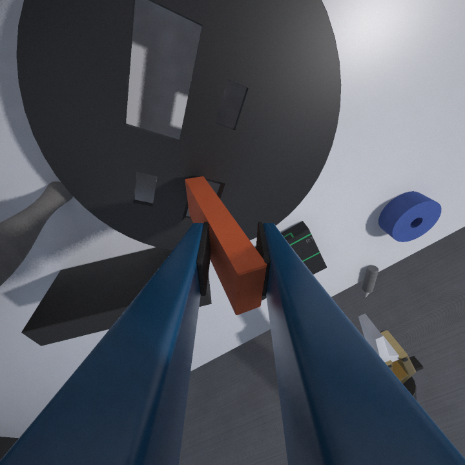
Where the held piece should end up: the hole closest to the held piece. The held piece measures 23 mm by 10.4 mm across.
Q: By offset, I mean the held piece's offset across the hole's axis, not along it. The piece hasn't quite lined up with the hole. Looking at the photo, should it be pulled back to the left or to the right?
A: It should be pulled back to the right.
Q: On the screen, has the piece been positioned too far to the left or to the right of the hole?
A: It has been positioned too far to the left.
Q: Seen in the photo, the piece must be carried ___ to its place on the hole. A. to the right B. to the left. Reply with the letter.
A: A
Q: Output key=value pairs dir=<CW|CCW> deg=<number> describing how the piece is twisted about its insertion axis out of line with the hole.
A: dir=CCW deg=19
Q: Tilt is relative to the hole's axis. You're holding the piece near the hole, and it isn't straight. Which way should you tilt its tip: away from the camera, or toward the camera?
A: away
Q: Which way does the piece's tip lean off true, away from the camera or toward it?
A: Toward
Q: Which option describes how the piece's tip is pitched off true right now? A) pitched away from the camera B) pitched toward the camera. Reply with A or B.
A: B
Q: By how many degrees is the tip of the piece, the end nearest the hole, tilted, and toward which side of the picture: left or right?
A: 13° to the left
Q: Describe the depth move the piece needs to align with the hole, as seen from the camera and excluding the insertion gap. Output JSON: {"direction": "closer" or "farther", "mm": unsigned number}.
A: {"direction": "farther", "mm": 7}
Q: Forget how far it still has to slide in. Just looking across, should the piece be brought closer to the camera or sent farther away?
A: farther away
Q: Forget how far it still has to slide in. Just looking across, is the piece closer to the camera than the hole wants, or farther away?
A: closer
